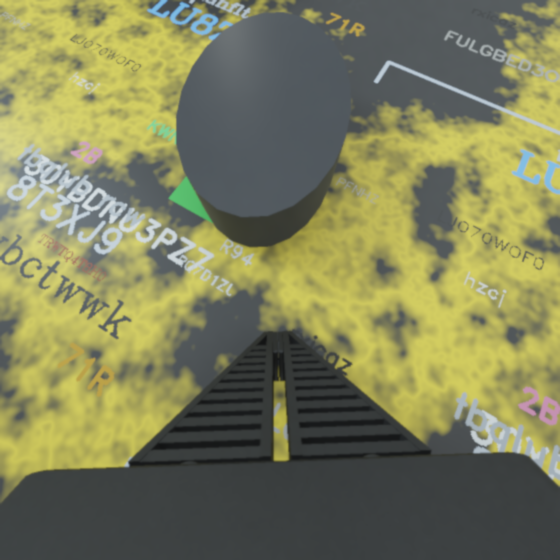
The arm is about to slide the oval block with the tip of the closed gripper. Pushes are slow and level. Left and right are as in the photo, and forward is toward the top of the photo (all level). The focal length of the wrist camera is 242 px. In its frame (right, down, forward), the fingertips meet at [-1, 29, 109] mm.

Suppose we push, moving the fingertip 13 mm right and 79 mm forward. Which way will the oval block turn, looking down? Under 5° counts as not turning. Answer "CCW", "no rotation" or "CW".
CCW

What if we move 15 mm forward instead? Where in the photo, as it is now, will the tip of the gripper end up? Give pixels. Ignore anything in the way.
[278, 312]

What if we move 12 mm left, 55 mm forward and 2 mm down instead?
[256, 234]

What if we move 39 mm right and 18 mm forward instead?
[361, 304]
